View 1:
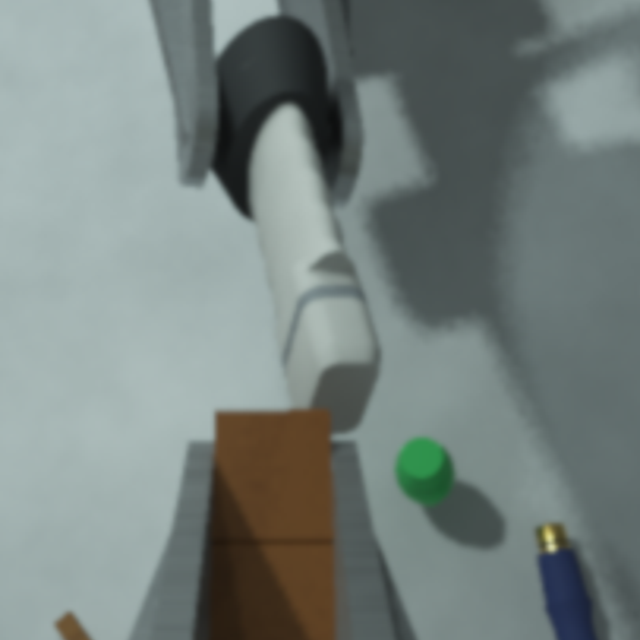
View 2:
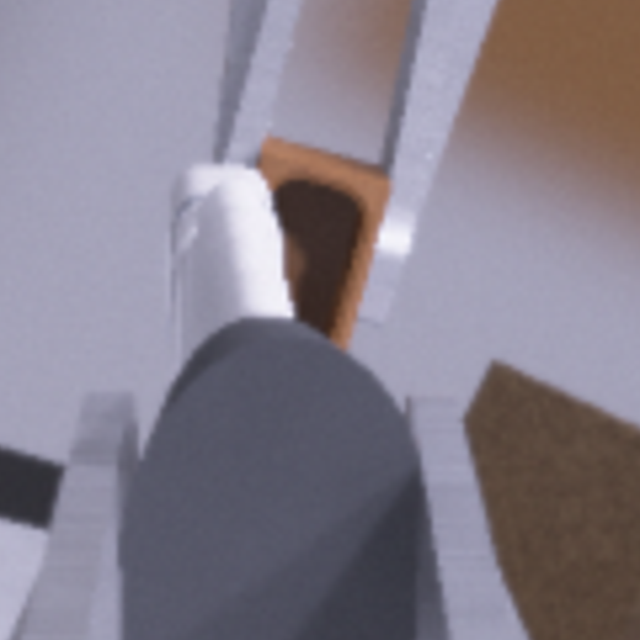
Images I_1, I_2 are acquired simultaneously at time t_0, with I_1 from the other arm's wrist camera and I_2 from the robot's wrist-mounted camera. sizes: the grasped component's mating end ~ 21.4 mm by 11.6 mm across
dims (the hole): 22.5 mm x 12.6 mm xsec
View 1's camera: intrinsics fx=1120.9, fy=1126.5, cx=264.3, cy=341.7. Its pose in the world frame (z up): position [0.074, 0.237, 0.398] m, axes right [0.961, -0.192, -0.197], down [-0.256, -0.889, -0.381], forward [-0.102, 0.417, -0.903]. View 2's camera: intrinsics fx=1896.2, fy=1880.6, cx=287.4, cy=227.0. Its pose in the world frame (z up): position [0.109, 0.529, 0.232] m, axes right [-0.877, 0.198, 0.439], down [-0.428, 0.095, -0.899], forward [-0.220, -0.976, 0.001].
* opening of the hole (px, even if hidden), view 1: (272, 443)
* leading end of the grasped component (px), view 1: (341, 400)
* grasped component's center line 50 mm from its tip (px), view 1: (286, 197)
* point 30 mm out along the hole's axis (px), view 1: (272, 282)
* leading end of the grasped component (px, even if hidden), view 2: (214, 240)
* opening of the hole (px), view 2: (298, 270)
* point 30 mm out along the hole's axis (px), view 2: (299, 301)
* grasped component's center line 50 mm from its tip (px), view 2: (247, 423)
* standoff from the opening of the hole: 6.9 mm
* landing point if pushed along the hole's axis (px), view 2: (216, 234)
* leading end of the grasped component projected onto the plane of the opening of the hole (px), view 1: (342, 439)
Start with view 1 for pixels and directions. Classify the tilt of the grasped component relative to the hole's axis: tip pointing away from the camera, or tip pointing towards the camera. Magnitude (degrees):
towards, 13 deg
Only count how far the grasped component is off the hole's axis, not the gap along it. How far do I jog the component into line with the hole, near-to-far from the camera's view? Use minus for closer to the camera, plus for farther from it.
+1.3 mm
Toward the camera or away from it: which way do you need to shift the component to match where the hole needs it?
Away
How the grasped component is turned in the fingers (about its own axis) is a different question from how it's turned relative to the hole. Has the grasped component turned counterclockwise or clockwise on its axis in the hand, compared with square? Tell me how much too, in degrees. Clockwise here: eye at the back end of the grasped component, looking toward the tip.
clockwise, 4 deg
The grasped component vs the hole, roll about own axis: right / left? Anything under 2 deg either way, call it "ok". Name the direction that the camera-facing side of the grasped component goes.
right
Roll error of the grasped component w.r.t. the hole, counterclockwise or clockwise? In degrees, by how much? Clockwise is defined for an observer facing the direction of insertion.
counterclockwise, 12 deg
